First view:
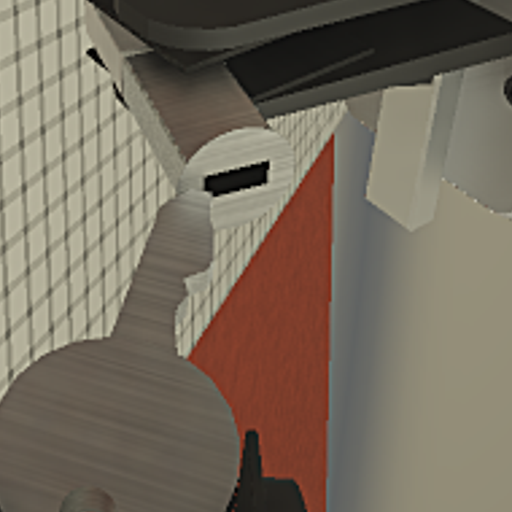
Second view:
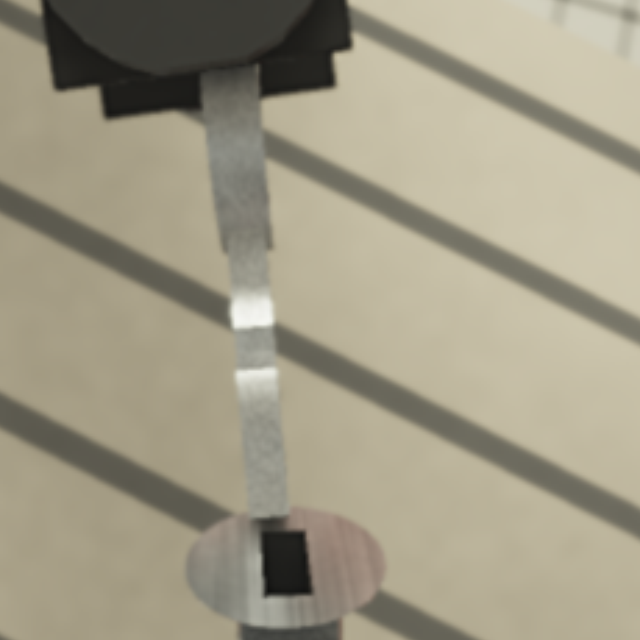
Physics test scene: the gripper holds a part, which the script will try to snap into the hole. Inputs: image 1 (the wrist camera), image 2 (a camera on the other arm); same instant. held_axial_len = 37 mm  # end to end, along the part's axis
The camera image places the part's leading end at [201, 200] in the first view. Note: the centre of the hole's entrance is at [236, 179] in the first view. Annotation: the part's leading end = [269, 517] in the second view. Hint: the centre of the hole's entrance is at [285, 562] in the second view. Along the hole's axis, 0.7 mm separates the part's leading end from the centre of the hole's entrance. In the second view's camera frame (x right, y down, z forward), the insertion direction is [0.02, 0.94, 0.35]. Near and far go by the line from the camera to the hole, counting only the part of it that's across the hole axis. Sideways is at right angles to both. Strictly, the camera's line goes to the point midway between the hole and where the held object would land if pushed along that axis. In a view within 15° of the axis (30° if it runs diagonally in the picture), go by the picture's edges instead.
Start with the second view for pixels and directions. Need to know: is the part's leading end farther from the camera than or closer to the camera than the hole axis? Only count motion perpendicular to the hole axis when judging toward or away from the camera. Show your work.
The second view: tip at [269, 517], hole at [285, 562]
The first view: tip at [201, 200], hole at [236, 179]
Let g be the gap along the axis, d the offset away from the second view's camera, and s the offset to the right in the second view
s ≈ -0.9 mm
In the second view it looks 2.9 mm out along the axis: 0.82 g + 0.58 d = 2.9
In the first view it looks -3.9 mm across the axis (right is positive): -0.89 d + 0.46 s = -3.9
Solving: g = 0.8 mm, d = 3.9 mm
So: Farther

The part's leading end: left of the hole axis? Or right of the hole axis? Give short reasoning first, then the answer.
Tip at [269, 517], hole at [285, 562]
Gap along the axis ≈ 0.7 mm
Pushed straight in, it lands at [270, 527]
Its miss has a component of 14.4 px left
Scale that way ≈ 15.75 px/mm
Offset = 14.4 / 15.75 = 0.9 mm
So: Left

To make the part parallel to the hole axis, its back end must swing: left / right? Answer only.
Right

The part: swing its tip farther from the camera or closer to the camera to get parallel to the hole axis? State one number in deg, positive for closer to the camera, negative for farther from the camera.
-36
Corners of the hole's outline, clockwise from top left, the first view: [203, 176], [269, 160], [267, 183], [203, 199]
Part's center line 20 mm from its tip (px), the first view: [142, 371]
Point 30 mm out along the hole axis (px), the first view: [401, 437]
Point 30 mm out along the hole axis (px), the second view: [274, 76]
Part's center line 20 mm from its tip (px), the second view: [245, 225]
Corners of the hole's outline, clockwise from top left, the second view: [259, 532], [305, 530], [313, 596], [263, 598]
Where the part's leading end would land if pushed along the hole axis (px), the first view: [198, 195]

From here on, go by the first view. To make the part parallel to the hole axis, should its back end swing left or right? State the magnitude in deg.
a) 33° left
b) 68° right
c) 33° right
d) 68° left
c

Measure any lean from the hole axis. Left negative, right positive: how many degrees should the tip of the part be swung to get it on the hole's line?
-33°
